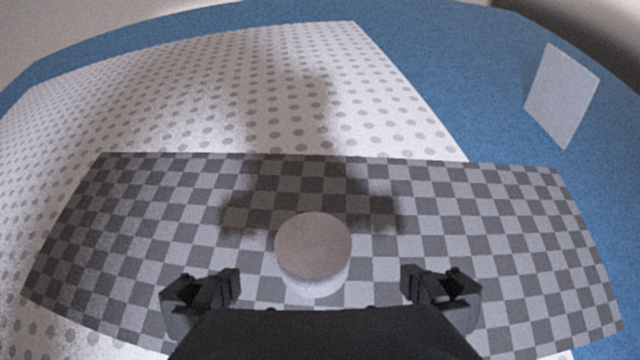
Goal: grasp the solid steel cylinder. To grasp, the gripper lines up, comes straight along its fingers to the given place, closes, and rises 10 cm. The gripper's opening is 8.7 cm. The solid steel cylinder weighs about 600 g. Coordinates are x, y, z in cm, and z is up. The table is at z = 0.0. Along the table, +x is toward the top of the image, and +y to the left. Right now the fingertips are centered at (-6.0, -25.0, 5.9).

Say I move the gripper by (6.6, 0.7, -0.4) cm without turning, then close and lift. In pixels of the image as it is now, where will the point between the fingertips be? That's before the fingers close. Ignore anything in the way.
(310, 194)

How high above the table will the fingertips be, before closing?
5.5 cm

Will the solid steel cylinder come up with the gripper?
No

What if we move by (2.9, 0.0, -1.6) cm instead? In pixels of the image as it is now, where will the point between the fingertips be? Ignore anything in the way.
(320, 250)

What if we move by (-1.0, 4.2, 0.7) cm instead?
(237, 291)

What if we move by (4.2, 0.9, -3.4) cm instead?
(307, 246)

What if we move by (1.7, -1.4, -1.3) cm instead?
(342, 264)
